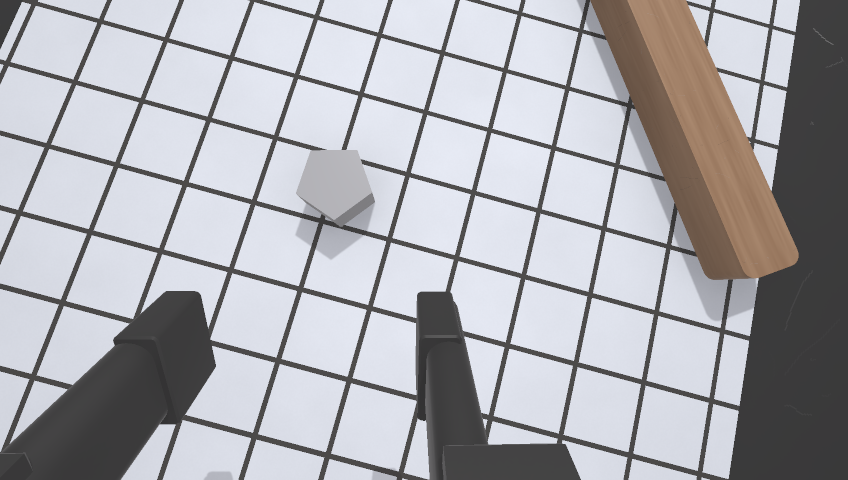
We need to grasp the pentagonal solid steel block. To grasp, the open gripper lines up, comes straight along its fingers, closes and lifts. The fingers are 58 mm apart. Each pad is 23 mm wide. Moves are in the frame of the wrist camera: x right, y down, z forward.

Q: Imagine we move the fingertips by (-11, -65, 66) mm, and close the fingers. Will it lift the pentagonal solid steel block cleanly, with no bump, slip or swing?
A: Yes

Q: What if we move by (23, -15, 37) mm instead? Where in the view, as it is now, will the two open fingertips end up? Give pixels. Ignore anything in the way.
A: (323, 269) and (478, 269)

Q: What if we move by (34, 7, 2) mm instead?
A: (333, 354) and (533, 352)

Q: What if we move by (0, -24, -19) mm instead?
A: (167, 246) and (414, 248)

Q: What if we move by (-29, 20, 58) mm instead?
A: (215, 346) and (352, 345)

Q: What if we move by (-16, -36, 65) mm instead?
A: (251, 217) and (382, 218)

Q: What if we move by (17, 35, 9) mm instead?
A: (281, 437) and (470, 434)

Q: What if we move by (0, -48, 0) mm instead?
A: (209, 158) and (416, 162)
